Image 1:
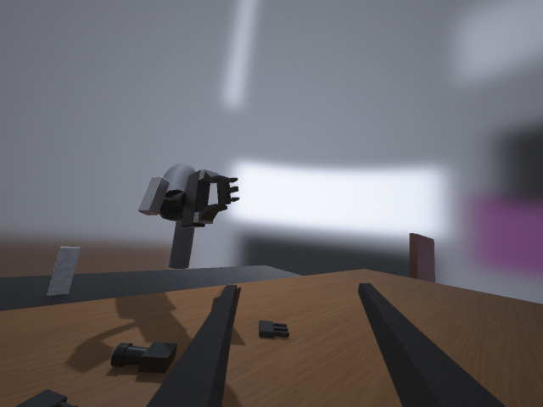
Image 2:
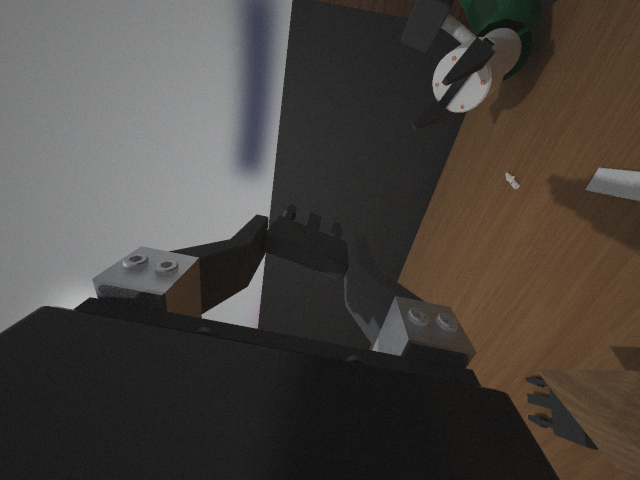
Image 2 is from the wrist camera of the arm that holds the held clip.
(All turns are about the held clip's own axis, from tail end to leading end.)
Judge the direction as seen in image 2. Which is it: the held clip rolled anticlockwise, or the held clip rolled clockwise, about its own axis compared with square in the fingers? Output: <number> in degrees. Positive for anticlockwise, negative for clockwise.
-11
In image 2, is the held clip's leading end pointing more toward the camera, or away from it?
away
